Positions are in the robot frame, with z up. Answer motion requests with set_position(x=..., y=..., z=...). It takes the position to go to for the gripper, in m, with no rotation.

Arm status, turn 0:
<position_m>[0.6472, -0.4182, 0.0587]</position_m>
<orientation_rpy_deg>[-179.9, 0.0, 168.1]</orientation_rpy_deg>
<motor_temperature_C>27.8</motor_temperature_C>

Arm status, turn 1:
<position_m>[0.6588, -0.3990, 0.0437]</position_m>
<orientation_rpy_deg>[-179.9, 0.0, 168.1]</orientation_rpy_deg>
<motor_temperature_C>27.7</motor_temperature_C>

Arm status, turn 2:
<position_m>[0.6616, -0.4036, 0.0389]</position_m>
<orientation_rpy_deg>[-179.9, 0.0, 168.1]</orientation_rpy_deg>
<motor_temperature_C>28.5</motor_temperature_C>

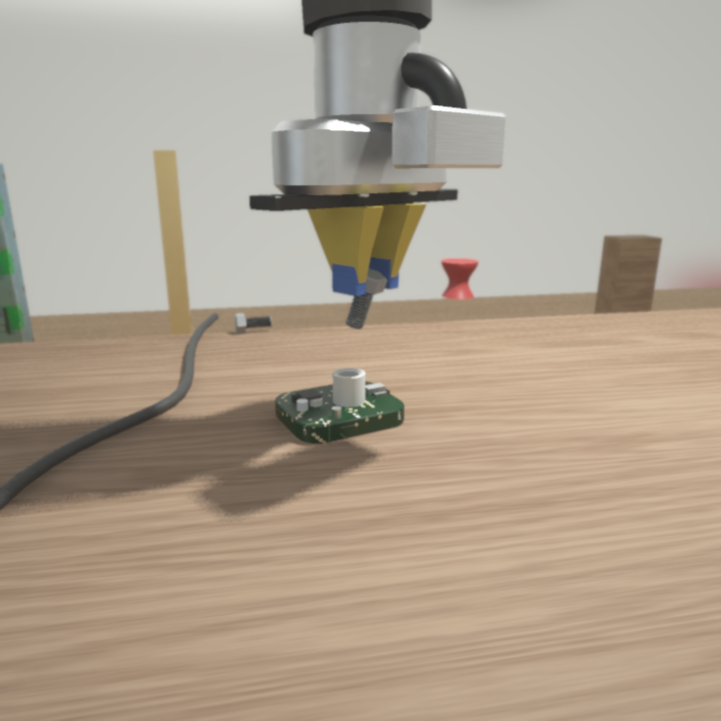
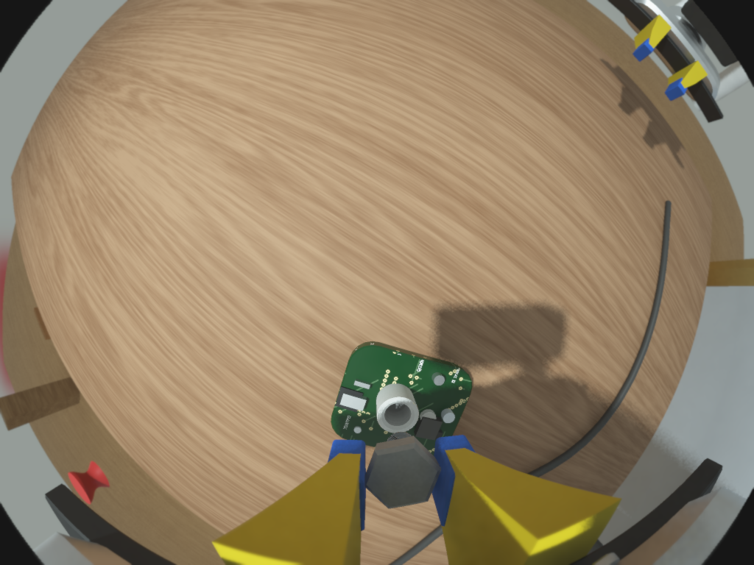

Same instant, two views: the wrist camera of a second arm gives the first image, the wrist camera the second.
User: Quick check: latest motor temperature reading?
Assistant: 28.5 C
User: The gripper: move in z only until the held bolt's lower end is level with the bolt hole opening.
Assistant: set_position(x=0.6616, y=-0.4036, z=0.0123)
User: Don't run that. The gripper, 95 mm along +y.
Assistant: set_position(x=0.6616, y=-0.3086, z=0.0389)
